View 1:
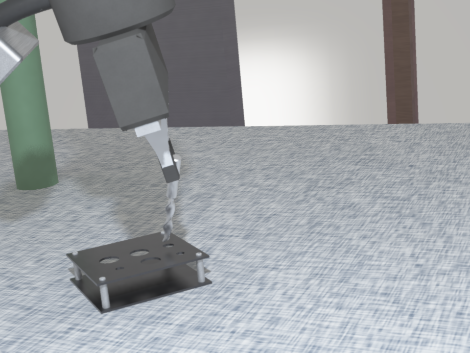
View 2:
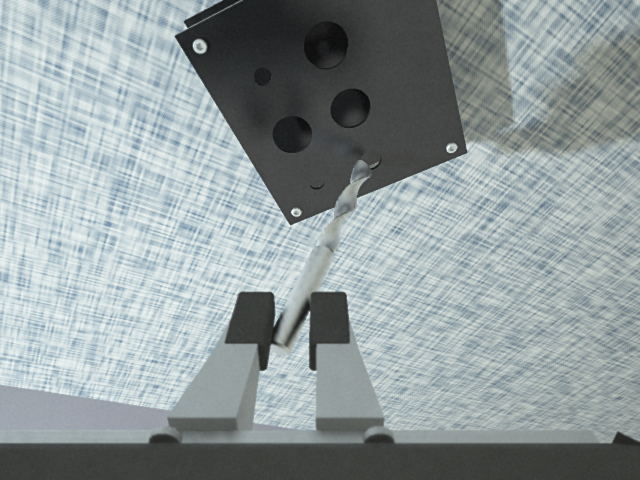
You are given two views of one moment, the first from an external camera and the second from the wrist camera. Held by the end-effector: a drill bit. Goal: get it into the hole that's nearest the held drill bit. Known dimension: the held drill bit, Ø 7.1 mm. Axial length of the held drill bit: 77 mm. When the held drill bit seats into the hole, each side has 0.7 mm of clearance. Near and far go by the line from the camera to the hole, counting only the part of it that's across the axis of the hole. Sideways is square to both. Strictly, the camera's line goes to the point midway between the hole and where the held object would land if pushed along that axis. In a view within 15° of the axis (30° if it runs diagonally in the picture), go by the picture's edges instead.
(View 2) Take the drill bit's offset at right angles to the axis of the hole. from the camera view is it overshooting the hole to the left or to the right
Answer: to the left

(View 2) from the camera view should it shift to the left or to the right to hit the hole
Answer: to the right

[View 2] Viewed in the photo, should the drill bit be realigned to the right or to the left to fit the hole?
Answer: Right

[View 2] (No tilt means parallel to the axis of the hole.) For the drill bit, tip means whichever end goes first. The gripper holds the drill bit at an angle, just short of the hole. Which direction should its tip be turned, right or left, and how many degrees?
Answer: Left, 29.7 degrees

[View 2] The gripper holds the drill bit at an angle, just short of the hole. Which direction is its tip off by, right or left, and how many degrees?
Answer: Right, 29.7 degrees

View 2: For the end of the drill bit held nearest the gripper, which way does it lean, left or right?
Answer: left

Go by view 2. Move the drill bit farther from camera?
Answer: Yes

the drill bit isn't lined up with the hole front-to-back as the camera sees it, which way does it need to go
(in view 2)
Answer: back, away from the camera

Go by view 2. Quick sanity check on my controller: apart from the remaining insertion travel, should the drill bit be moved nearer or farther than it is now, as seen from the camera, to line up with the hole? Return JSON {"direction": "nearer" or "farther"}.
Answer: {"direction": "farther"}
